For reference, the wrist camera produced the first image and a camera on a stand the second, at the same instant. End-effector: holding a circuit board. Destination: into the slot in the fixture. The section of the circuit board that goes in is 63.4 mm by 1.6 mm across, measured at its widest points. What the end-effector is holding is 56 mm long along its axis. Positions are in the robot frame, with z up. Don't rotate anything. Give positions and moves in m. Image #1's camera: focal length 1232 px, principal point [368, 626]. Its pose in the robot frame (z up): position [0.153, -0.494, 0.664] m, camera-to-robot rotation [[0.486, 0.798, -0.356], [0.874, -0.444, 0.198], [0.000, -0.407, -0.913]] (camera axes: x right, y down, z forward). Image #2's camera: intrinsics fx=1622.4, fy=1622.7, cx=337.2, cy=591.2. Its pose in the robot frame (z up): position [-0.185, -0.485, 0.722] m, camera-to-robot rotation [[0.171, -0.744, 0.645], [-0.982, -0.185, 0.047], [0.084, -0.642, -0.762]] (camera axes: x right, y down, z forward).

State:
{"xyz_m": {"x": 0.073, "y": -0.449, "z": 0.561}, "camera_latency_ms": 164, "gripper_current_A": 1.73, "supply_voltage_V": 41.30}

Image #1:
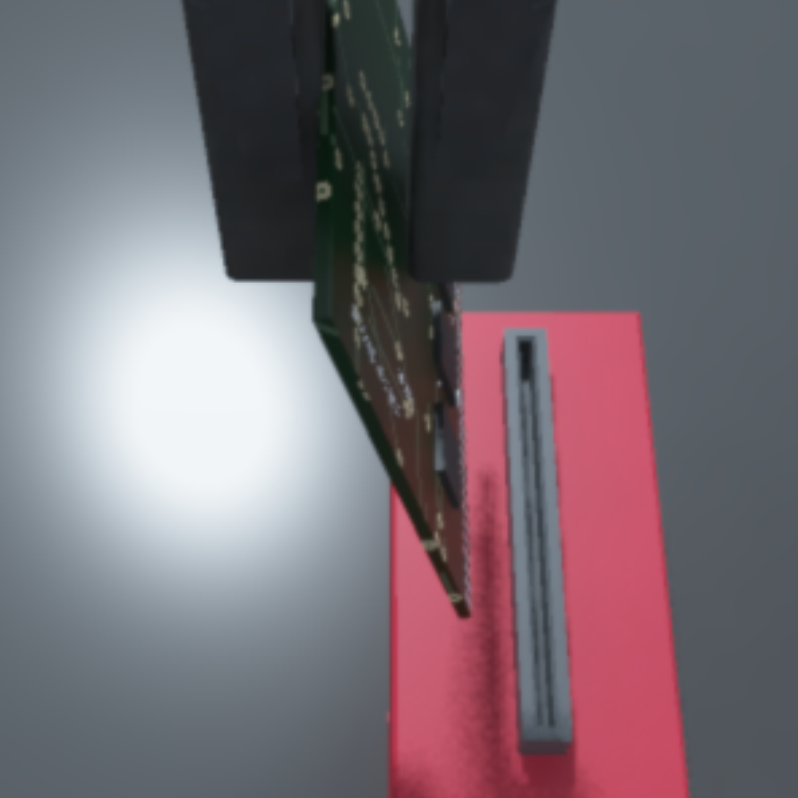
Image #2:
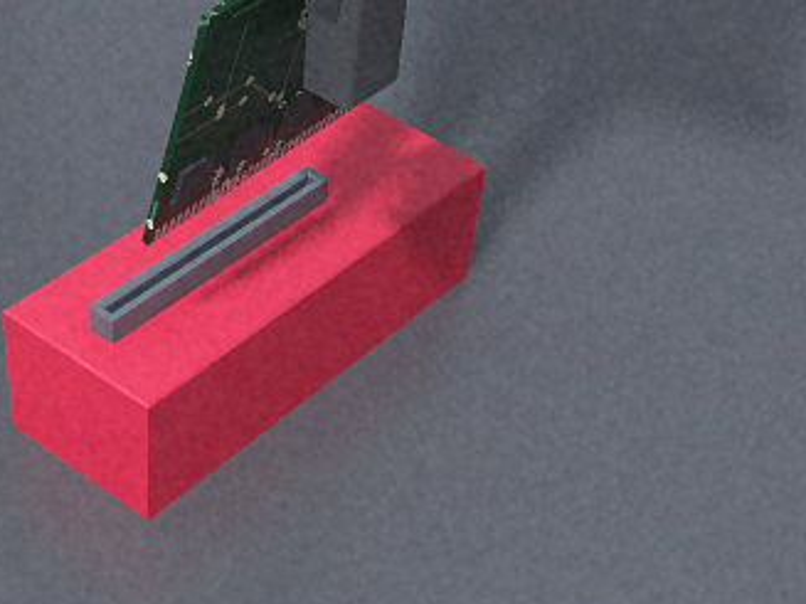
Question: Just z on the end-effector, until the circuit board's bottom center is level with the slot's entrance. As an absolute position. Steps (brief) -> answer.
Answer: Now at {"x": 0.073, "y": -0.449, "z": 0.561}
Move by {"x": 0.000, "y": 0.000, "z": -0.026}
x: 0.073 + 0.000 = 0.073
y: -0.449 + 0.000 = -0.449
z: 0.561 - 0.026 = 0.535
Final answer: {"x": 0.073, "y": -0.449, "z": 0.535}

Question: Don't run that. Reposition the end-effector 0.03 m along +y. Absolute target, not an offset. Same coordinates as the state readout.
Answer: {"x": 0.073, "y": -0.419, "z": 0.561}
